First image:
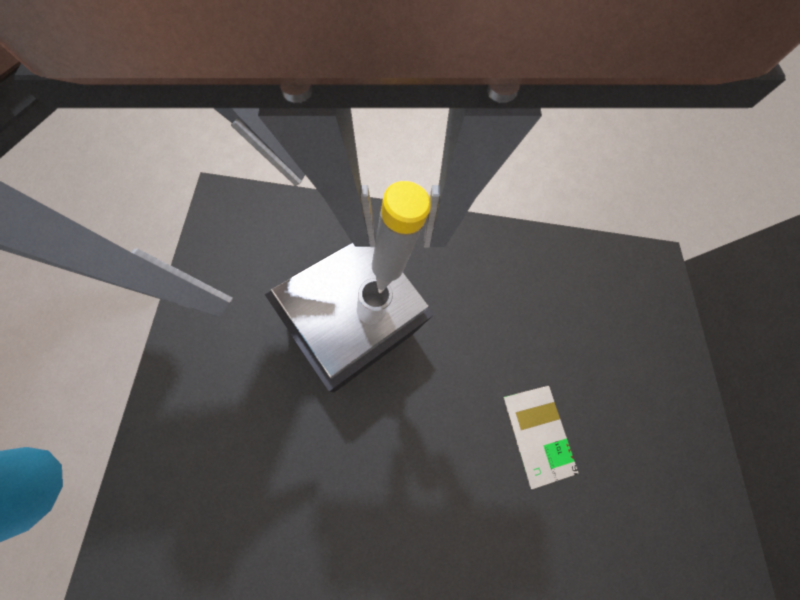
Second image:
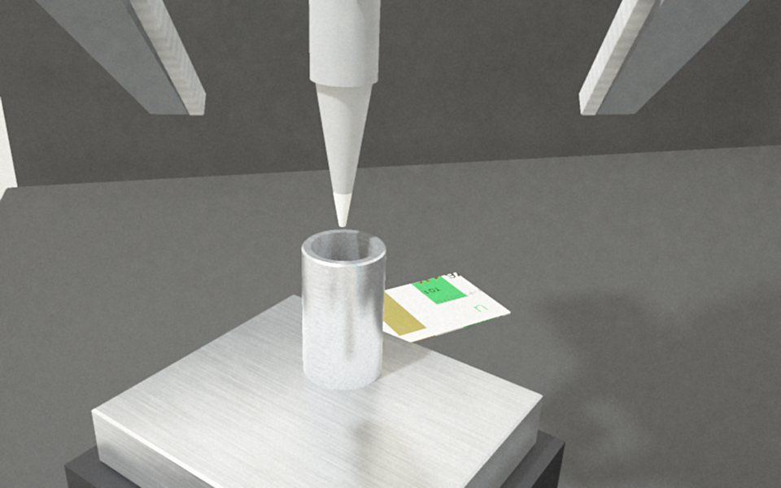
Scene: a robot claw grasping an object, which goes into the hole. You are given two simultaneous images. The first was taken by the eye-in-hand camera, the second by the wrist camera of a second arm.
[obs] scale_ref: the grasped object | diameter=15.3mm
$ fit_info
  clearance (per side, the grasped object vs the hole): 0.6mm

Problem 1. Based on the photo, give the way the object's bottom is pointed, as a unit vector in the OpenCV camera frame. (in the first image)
[-0.16, 0.30, 0.94]
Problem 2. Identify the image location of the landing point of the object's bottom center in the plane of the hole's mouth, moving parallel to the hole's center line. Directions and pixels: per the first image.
(379,294)
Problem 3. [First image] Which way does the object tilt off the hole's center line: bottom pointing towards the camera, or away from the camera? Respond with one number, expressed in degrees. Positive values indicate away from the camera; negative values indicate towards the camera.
0
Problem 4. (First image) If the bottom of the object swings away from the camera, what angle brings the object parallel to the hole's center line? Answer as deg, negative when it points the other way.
0
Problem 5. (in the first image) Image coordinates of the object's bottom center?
(379,291)
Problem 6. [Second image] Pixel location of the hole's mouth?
(344,246)
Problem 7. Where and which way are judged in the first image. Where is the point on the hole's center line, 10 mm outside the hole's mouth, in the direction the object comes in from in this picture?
(377,288)
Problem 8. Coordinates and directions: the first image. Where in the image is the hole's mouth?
(375,293)
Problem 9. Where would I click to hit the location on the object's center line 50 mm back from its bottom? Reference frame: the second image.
(344,15)
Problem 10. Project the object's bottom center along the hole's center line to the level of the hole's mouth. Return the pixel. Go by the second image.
(342,242)
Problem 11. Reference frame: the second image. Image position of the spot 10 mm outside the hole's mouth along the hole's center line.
(344,208)
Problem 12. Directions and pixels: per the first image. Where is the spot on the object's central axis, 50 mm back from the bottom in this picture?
(391,253)
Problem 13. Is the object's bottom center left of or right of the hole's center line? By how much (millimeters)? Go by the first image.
right, 2.1 mm
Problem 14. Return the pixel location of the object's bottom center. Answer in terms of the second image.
(342,225)
